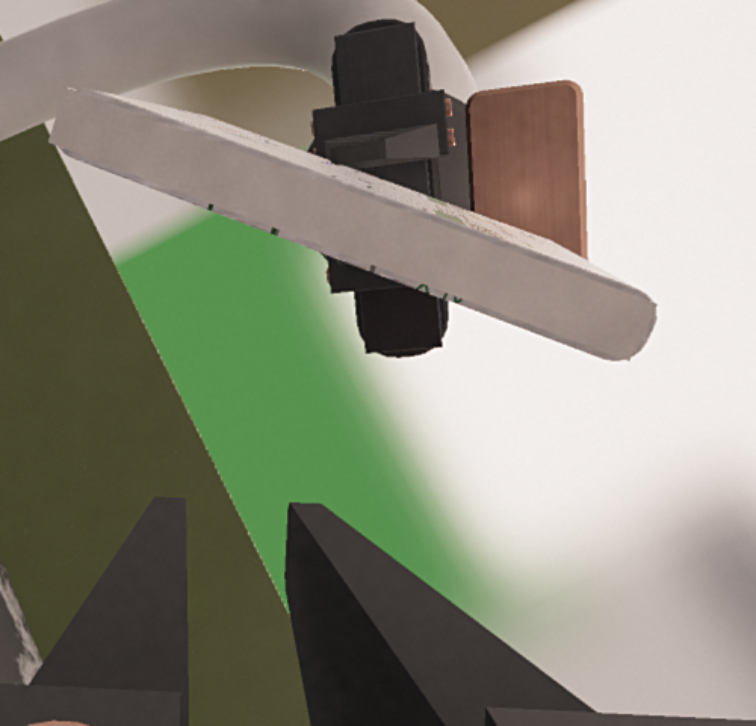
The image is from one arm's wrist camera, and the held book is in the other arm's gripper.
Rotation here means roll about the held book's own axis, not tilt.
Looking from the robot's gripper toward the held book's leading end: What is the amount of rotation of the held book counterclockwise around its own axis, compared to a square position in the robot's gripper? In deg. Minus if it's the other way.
27.5
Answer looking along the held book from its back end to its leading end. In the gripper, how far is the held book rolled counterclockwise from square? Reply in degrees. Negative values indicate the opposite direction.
27.5
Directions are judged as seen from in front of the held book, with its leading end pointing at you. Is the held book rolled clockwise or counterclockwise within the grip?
Clockwise
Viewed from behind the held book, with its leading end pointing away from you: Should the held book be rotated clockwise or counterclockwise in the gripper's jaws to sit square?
Clockwise
